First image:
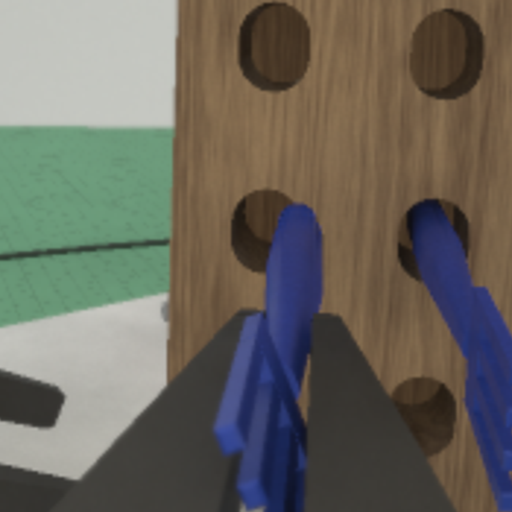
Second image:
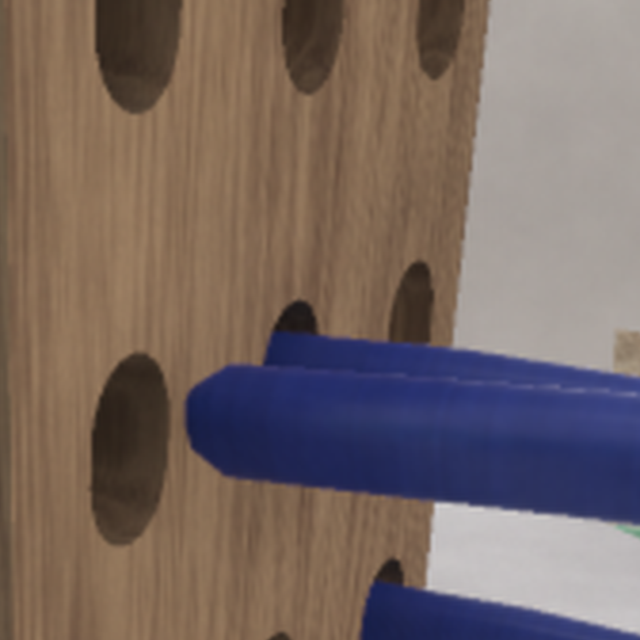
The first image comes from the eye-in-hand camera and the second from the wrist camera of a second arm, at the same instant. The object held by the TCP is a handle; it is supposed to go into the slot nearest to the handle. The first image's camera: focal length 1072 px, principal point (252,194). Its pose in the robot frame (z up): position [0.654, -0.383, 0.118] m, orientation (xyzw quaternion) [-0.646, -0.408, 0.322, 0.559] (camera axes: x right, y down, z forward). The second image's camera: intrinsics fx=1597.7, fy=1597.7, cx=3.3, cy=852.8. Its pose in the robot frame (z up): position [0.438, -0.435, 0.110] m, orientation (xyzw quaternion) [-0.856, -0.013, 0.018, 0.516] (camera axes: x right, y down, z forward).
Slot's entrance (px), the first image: (266,231)
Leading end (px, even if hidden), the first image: (301,227)
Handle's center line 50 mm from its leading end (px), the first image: (295,274)
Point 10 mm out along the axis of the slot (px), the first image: (262,240)
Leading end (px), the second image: (197,418)
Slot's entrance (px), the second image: (131,451)
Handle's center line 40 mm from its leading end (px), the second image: (581,454)
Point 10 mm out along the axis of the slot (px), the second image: (216,464)
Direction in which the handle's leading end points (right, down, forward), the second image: [-0.83, -0.22, 0.51]
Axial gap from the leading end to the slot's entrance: 3 mm
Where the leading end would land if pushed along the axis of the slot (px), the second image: (169,414)
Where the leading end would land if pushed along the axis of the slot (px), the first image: (301,224)

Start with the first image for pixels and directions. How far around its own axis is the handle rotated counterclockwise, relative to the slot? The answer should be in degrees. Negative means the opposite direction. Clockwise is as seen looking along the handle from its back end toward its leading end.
24

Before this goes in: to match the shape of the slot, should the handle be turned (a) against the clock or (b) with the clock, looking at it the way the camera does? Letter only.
b

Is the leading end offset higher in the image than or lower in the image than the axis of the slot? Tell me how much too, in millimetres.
Higher, 2 mm

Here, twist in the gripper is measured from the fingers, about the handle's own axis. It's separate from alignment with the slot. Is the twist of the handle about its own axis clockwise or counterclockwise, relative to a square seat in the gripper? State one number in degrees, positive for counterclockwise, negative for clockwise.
24

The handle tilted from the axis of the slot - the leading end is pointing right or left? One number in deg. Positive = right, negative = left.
-1

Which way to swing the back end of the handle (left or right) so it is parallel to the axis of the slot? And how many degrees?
Left, 1 degree

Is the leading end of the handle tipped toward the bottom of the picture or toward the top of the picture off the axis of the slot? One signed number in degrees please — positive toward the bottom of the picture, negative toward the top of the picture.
1

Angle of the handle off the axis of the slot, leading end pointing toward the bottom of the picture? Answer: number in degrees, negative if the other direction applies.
1

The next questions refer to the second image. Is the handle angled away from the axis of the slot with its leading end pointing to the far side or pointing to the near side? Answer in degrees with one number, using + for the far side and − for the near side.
-1

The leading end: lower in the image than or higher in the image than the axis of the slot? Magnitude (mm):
Higher, 4 mm
